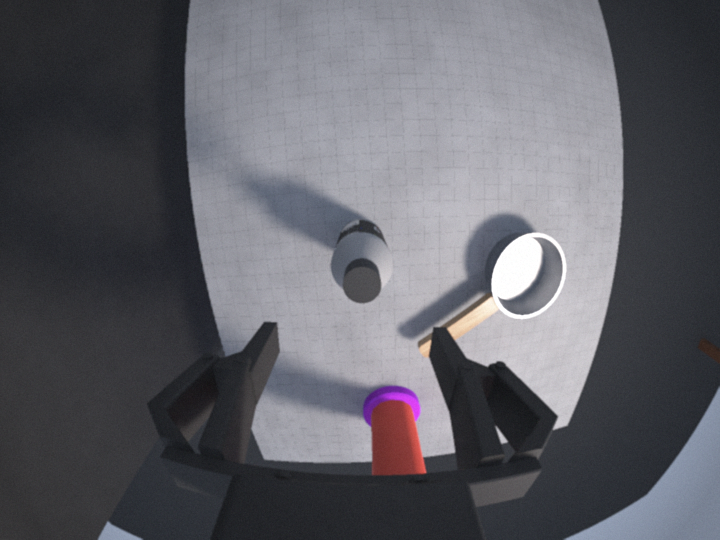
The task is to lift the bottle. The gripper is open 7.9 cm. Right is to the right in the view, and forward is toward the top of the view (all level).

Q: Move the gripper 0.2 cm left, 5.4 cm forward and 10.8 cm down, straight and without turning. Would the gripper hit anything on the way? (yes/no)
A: no

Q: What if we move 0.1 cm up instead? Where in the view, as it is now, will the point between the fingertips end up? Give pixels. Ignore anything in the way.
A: (354, 343)

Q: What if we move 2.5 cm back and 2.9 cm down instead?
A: (355, 351)

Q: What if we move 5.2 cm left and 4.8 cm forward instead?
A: (245, 250)

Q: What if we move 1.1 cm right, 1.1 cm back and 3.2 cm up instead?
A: (379, 399)
